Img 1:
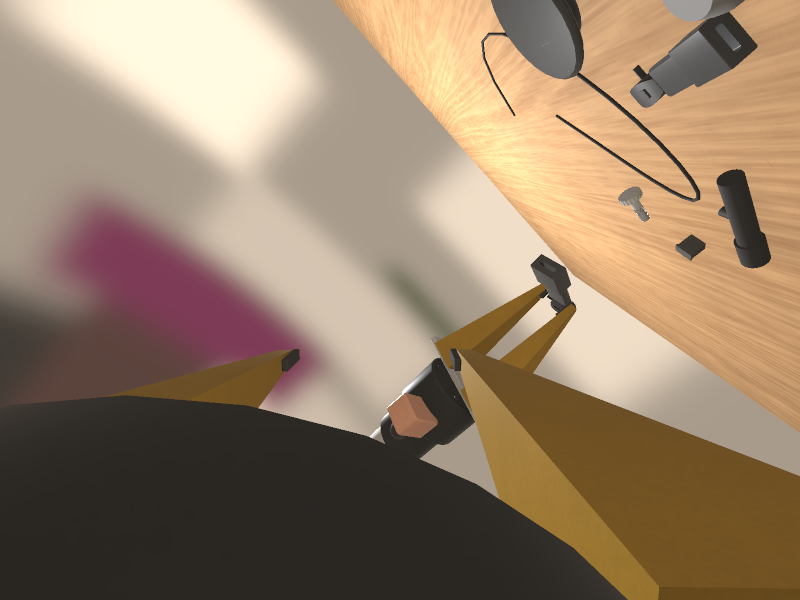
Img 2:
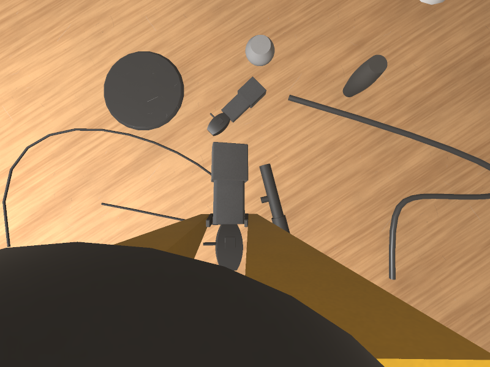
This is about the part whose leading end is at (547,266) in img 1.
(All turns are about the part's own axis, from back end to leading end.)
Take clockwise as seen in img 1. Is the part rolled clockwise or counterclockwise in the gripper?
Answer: counterclockwise
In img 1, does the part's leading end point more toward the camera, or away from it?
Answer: toward
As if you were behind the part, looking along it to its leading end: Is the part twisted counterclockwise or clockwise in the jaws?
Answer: clockwise
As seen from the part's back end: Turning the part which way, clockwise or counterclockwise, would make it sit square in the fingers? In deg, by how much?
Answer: 14° counterclockwise
